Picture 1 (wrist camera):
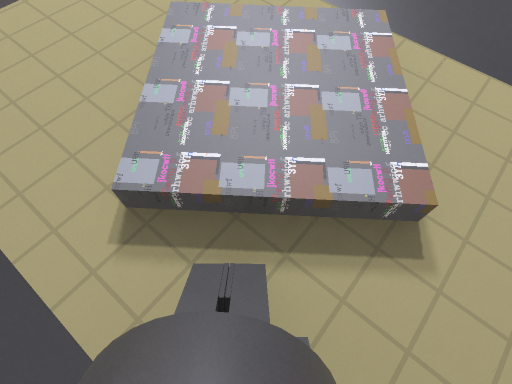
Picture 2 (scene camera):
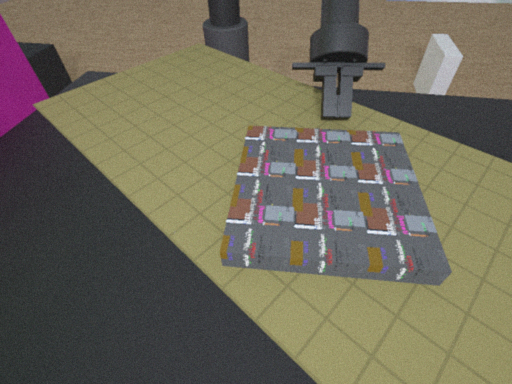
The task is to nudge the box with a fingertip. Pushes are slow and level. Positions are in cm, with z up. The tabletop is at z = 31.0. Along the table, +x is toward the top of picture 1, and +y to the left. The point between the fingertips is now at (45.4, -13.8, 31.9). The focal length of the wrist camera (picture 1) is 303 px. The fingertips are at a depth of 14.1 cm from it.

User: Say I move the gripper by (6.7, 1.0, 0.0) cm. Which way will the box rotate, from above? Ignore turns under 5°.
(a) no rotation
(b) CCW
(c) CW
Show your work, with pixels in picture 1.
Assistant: The push goes from (229, 281) to (216, 161).
In picture 1, it goes mostly up.
The center of mass is at (275, 93).
The push's line passes left of the center of mass.
Pushing up, left of the center of mass, turns it clockwise.
Answer: c
